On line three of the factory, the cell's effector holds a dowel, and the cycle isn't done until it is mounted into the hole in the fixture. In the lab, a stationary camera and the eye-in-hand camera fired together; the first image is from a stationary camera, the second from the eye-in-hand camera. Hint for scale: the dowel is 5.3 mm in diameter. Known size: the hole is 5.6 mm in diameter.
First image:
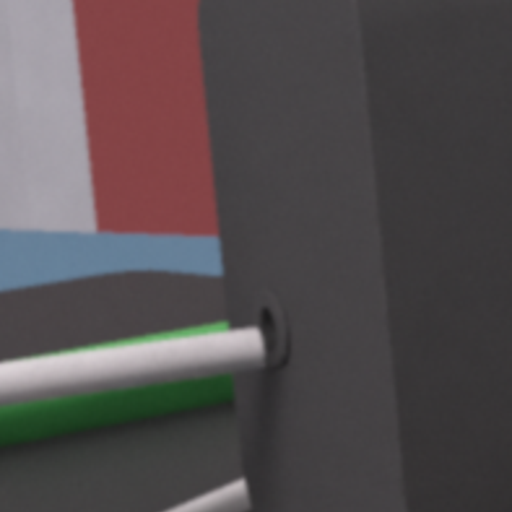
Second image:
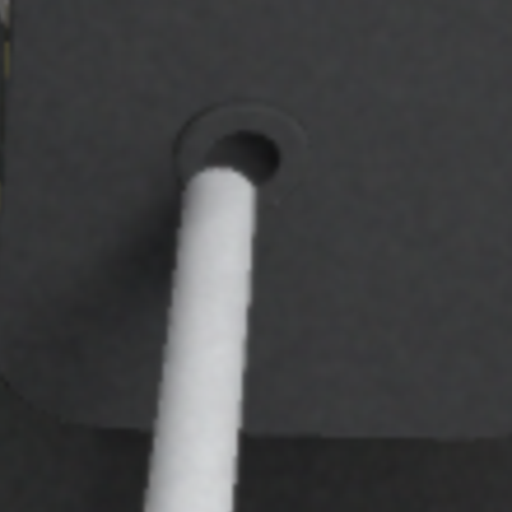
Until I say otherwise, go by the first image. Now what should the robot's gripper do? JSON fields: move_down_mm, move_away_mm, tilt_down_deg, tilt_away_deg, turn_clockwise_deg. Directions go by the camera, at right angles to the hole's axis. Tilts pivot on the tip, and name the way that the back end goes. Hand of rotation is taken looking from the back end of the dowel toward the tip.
{"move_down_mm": -2.2, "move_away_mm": -1.8, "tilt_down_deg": 1, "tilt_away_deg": -6, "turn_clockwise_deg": 0}
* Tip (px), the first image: [262, 347]
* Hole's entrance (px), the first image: [267, 329]
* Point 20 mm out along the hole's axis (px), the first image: [121, 352]
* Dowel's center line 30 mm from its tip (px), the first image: [35, 379]
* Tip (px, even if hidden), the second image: [220, 191]
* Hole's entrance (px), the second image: [242, 163]
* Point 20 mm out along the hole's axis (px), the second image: [262, 348]
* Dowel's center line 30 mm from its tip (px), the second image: [191, 486]
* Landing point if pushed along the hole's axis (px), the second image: [219, 188]
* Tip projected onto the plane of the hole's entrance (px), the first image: [265, 347]

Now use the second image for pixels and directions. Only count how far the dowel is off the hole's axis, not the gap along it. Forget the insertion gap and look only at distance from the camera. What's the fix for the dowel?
Move it toward the camera.

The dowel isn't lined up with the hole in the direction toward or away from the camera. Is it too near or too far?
Too far
